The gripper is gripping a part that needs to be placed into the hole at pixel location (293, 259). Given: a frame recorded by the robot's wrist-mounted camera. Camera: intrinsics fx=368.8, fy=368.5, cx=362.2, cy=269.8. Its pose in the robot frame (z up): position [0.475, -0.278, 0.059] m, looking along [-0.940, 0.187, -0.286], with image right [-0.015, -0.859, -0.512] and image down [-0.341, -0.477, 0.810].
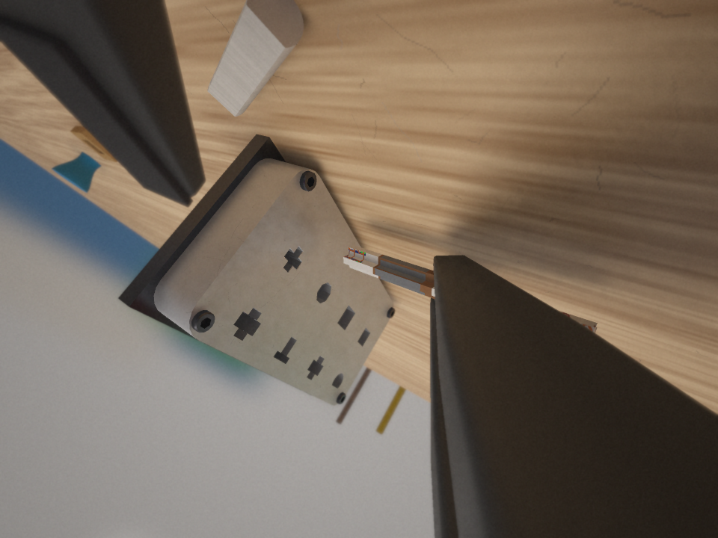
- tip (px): [351, 256]
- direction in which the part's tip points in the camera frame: [-0.75, -0.28, 0.60]
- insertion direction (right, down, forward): [-0.80, -0.33, 0.49]
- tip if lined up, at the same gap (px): [317, 270]
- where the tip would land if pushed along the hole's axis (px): [328, 247]
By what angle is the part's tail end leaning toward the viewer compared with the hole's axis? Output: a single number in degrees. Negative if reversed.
7
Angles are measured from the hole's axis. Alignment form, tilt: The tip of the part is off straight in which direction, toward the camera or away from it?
The tip is off straight by 7° away from the camera.
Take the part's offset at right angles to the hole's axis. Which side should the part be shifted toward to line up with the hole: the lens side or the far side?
the lens side
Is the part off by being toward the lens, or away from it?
Away from the lens, 17 mm.
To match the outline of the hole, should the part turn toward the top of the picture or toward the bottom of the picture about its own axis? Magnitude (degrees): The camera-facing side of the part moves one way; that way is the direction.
35° down
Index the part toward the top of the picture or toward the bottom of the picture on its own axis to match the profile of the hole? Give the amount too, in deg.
35° down
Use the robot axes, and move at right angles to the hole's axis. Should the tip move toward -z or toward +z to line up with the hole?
+z
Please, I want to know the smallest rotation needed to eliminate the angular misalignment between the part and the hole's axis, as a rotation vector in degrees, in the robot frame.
[1, 0, -7]
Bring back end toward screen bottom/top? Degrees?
Toward screen bottom, 2°
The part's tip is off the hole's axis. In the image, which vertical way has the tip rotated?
Down
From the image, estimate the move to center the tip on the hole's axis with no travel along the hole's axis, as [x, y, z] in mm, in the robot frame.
[12.4, 4.5, 14.5]
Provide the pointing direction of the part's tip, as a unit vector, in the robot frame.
[-0.46, 0.89, -0.01]
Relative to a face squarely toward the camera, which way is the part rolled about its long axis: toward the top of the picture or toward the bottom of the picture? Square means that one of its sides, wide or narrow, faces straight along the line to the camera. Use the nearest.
down
